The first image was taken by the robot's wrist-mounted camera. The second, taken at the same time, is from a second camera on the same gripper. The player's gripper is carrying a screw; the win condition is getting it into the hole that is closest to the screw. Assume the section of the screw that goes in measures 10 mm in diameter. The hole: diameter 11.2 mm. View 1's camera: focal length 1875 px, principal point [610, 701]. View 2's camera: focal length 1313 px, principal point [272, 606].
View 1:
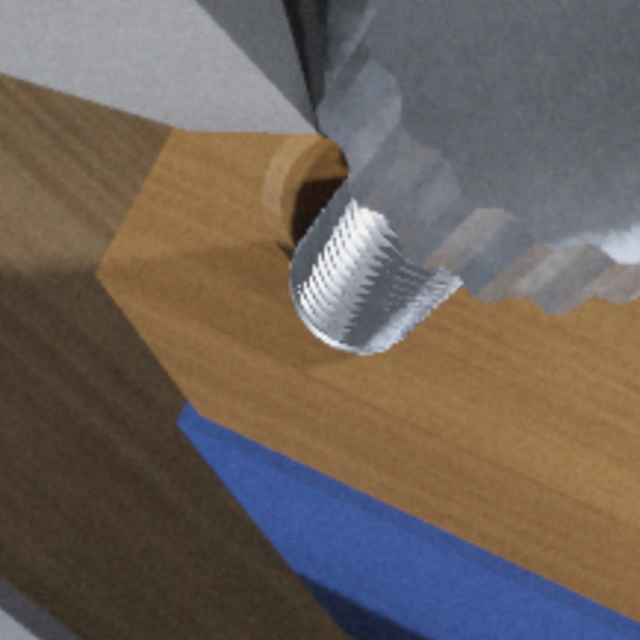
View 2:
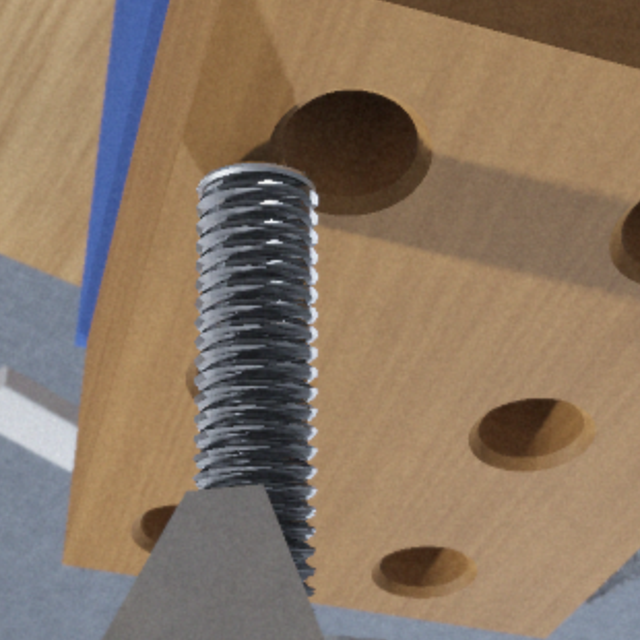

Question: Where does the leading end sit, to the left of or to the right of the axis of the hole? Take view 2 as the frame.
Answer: left
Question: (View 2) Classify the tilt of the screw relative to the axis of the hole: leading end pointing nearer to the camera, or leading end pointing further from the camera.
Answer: nearer
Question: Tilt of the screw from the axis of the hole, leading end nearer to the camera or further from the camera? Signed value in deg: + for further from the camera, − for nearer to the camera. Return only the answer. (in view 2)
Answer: -22
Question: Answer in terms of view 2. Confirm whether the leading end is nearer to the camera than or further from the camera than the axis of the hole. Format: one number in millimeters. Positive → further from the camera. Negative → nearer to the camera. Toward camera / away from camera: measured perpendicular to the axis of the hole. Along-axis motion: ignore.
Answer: 2
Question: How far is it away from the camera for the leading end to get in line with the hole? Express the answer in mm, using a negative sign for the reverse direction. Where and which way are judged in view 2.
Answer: -2
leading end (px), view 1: [354, 287]
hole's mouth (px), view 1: [354, 195]
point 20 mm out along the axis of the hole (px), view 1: [313, 67]
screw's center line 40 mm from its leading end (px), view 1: [550, 73]
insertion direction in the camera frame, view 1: [-0.01, 0.13, 0.99]
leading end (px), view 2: [257, 185]
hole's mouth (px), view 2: [349, 155]
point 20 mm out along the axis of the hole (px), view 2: [351, 350]
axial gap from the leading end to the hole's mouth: 2 mm
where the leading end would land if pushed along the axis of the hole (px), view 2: [257, 169]
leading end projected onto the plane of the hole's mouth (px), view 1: [357, 296]
